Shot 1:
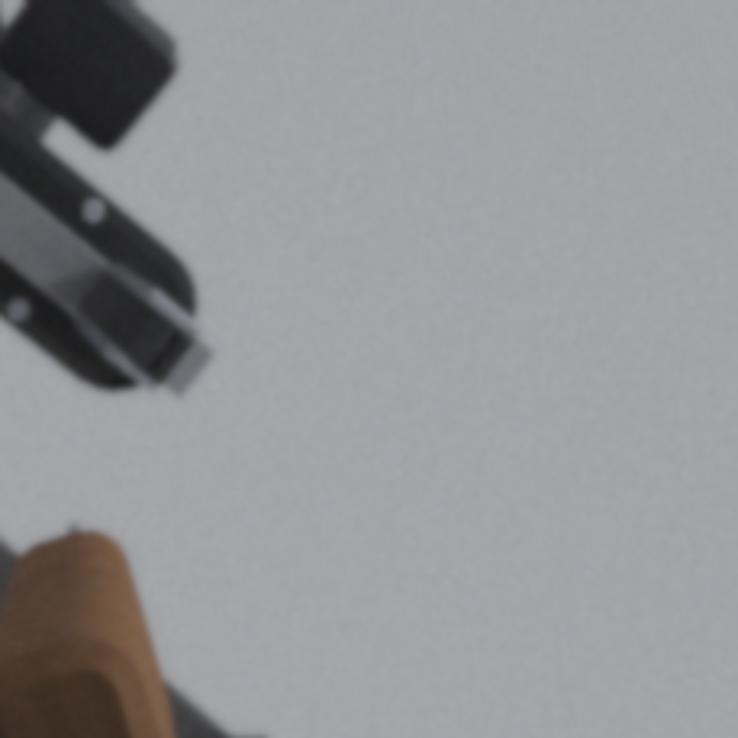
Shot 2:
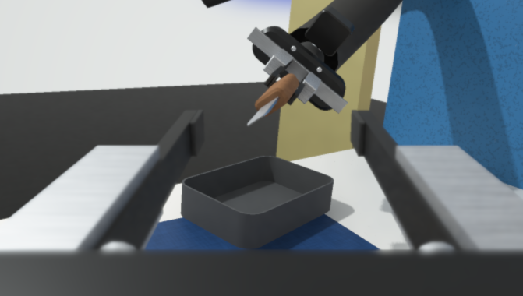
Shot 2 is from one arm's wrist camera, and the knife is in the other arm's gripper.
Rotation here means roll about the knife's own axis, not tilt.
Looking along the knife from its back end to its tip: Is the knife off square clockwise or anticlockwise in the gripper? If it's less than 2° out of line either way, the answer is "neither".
anticlockwise
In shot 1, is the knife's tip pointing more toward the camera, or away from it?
away
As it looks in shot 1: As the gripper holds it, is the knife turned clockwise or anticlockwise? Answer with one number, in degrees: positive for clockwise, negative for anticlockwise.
-17
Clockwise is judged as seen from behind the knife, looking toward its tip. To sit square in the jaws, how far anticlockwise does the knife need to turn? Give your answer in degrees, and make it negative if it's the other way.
-17
